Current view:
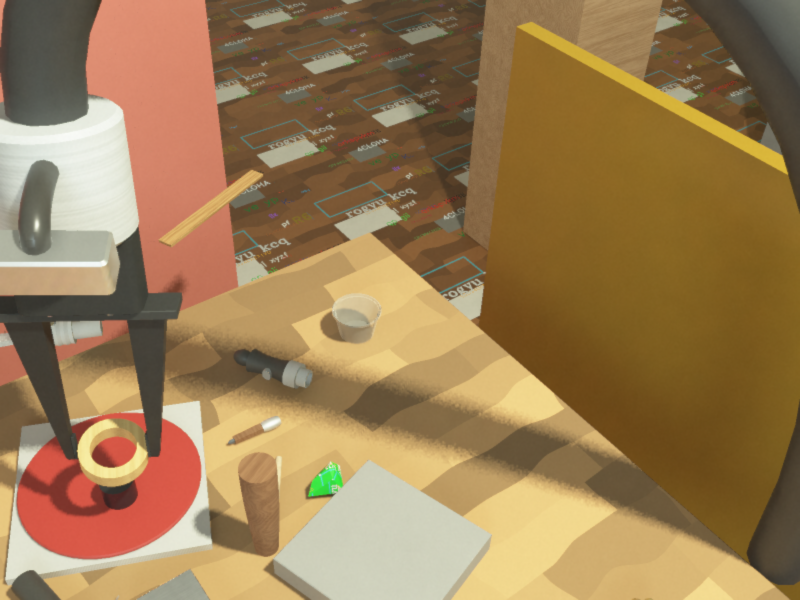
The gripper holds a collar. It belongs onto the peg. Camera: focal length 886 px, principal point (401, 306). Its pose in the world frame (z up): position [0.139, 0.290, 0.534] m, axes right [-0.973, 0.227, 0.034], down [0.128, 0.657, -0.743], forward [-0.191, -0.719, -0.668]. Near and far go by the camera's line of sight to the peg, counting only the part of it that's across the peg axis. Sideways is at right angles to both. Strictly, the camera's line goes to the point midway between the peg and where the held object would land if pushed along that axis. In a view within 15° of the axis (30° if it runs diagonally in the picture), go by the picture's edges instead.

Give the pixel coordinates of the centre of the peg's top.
(116, 480)

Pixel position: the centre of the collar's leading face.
(114, 456)

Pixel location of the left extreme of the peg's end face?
(99, 485)

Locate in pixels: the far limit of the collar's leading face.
(107, 428)

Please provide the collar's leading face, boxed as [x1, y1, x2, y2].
[80, 427, 149, 486]

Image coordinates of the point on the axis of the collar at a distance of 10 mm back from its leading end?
(113, 449)

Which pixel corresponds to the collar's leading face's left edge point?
(80, 466)

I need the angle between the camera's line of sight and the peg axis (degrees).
39.5

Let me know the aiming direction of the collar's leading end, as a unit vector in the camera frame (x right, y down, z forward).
[-0.18, 0.61, 0.77]

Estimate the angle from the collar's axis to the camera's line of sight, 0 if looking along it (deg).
28.8

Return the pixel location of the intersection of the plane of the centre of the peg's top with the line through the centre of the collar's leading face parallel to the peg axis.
(123, 486)

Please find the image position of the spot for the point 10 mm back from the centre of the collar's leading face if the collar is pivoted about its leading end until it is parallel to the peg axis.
(111, 446)

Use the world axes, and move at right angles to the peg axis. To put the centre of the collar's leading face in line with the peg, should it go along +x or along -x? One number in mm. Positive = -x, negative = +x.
-5

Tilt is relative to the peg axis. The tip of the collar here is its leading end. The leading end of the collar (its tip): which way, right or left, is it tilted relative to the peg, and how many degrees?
Left, 3.3°

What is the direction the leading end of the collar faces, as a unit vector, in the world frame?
[0.10, -0.20, -0.98]

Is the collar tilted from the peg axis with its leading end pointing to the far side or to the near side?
far side

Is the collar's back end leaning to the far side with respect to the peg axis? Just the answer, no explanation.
no

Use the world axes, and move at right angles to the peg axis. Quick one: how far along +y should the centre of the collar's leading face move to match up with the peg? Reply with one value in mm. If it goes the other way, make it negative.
-6

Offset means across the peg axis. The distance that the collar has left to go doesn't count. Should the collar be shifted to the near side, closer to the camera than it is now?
No

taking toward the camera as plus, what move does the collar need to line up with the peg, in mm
-7 mm

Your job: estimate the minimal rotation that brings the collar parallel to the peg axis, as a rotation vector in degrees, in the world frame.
[11, 6, 0]

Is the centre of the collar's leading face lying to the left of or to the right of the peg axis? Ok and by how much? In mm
3 mm right
